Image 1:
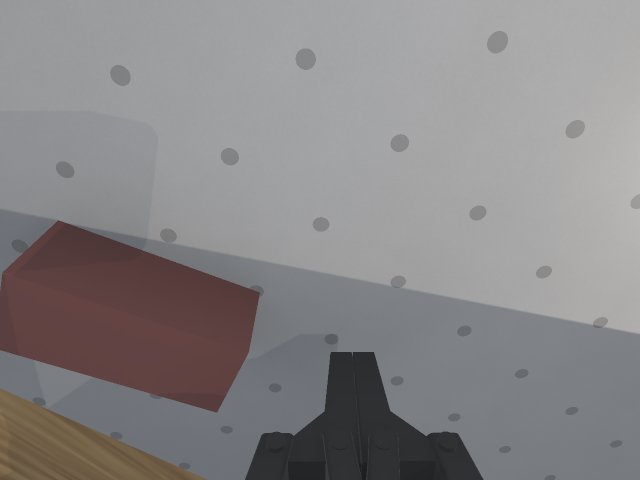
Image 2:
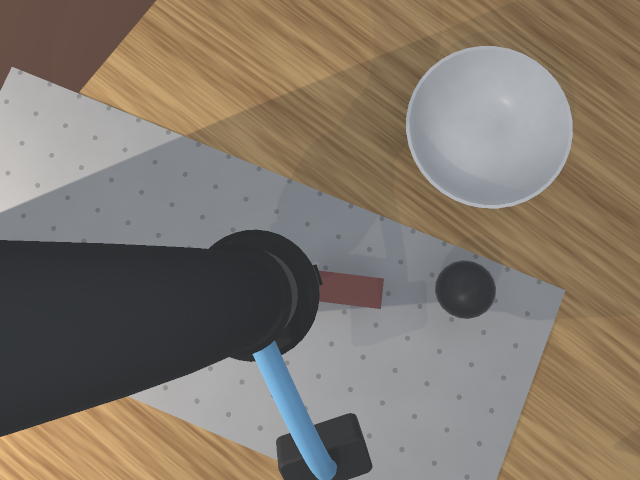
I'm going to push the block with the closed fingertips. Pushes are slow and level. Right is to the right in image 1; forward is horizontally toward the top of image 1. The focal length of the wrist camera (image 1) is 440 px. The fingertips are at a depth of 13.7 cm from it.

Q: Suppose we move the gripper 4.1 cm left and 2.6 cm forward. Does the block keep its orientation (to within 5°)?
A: No

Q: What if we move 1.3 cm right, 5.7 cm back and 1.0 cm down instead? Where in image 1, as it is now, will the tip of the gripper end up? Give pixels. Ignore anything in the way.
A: (377, 455)

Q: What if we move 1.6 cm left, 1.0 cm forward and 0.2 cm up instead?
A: (297, 356)

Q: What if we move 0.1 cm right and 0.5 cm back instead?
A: (354, 386)
